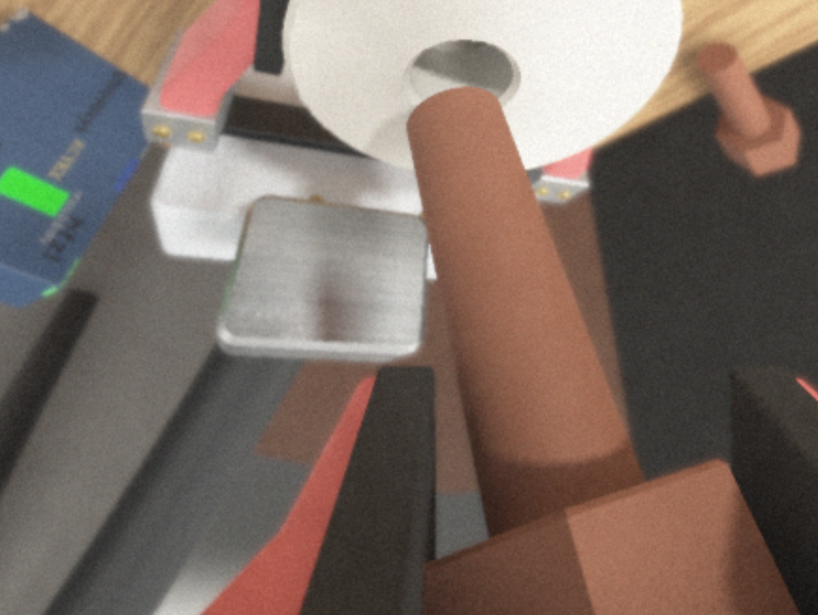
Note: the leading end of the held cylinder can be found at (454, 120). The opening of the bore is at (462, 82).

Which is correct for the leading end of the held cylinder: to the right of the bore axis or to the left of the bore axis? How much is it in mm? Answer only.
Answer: 1.6 mm left
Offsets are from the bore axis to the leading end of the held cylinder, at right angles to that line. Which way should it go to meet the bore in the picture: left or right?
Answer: Right
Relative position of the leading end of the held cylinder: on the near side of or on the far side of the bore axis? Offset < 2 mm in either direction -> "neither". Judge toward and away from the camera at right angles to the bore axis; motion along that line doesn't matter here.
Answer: far side
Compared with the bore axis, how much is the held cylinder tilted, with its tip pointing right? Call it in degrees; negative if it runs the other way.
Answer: -11
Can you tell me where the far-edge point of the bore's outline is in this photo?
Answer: (463, 115)
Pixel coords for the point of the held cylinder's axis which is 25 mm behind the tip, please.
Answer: (495, 261)
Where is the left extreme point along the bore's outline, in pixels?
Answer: (409, 86)
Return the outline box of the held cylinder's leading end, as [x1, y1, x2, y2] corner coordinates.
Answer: [406, 86, 501, 150]
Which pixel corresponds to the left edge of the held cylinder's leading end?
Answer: (406, 131)
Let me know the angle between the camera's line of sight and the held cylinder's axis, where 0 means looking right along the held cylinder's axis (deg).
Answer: 53
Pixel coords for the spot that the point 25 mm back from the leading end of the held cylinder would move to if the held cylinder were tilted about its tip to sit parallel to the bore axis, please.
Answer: (462, 267)
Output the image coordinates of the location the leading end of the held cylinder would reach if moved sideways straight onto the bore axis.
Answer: (463, 109)
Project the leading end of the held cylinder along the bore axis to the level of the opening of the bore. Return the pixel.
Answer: (453, 93)
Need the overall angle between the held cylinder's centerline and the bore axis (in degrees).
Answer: 11
